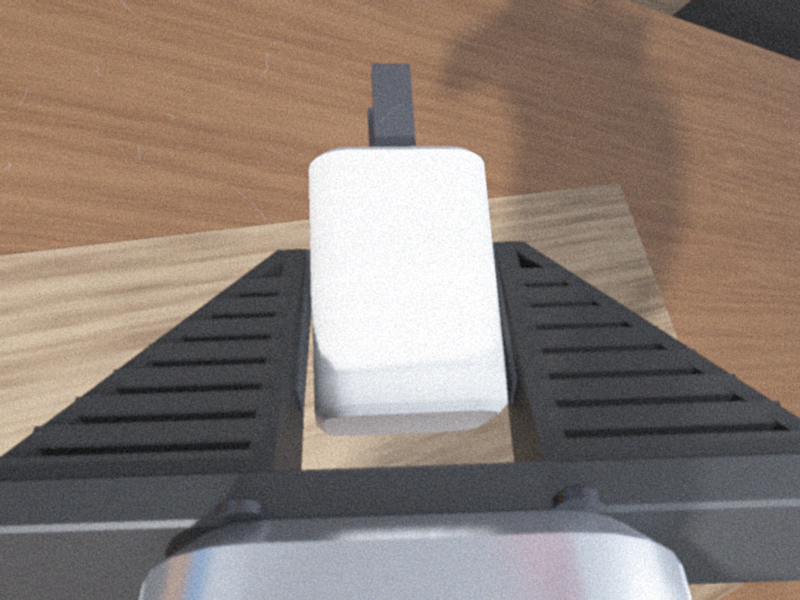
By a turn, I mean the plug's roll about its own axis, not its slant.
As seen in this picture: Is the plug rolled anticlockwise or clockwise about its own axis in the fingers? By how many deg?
clockwise, 6 degrees
